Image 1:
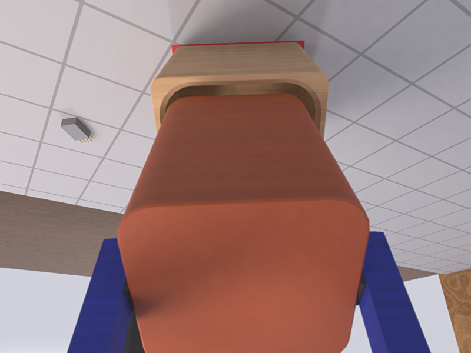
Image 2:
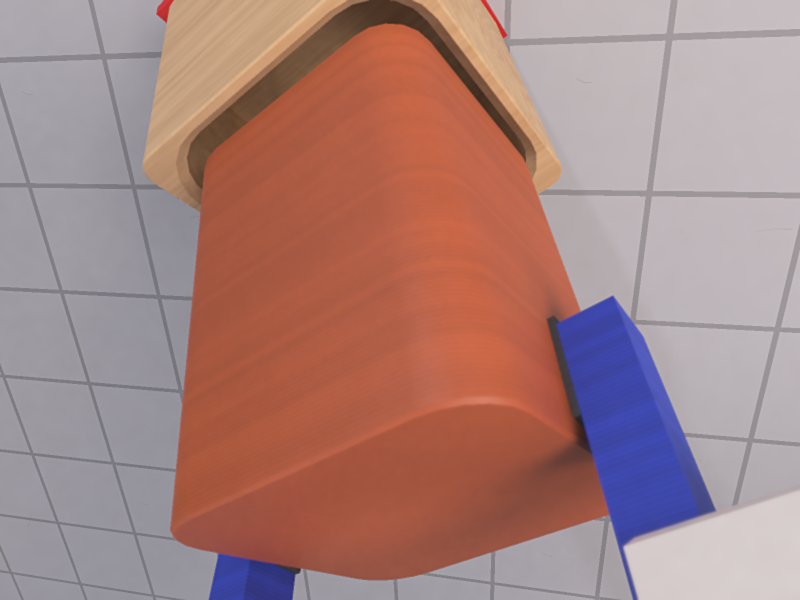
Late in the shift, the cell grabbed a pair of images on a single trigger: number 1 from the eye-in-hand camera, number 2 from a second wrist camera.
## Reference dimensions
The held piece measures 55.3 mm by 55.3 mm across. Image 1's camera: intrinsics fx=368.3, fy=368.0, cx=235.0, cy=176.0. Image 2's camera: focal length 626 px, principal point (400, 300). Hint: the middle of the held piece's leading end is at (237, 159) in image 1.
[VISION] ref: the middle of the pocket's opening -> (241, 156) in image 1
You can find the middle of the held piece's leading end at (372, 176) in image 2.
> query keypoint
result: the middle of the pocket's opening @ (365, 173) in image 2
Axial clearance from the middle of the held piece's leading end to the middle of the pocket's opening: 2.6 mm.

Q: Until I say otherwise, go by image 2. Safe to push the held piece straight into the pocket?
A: Yes. It's lined up and straight, so slide it straight in.
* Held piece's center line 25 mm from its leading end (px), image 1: (239, 190)
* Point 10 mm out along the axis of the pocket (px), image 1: (241, 167)
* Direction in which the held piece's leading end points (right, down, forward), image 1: [-0.02, -0.49, 0.87]
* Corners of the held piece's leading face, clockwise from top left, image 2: (188, 172), (396, 3), (538, 180), (357, 287)
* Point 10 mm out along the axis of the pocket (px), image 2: (370, 204)
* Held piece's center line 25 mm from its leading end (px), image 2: (385, 263)
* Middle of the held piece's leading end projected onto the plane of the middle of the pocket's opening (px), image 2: (371, 168)
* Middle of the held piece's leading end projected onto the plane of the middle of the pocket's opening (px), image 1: (237, 156)
